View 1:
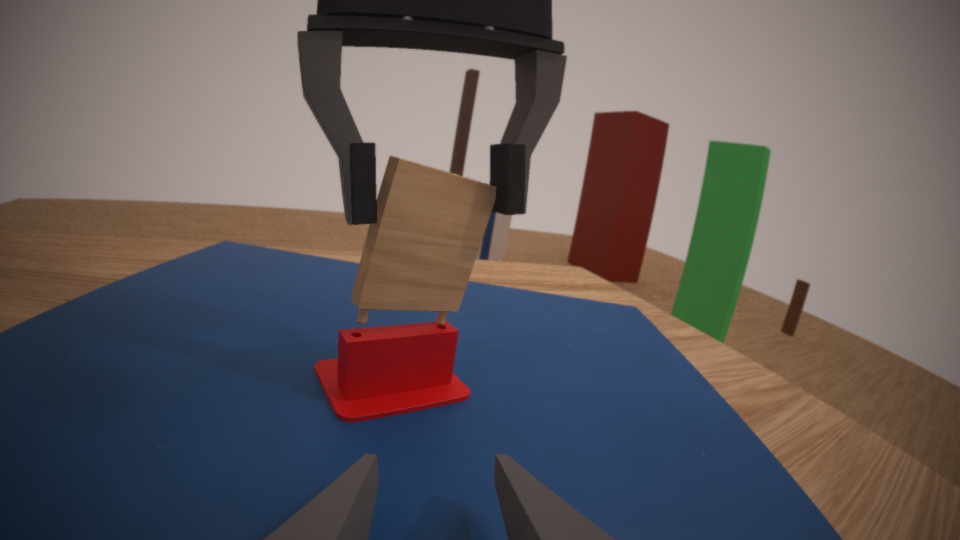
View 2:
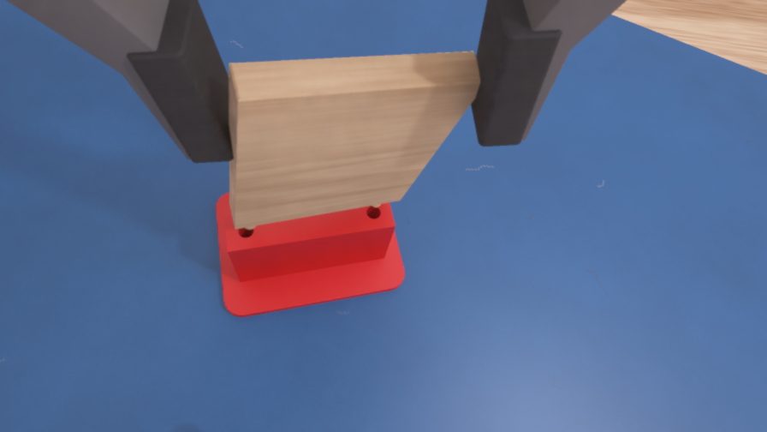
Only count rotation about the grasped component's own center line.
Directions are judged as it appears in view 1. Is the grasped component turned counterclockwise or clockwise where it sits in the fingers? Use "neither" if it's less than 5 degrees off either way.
Counterclockwise

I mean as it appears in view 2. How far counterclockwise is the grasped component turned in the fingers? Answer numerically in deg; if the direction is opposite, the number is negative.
14.2

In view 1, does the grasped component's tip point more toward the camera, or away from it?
Away

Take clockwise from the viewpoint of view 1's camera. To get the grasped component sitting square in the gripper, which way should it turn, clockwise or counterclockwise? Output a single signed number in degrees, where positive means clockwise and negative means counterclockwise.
14.2
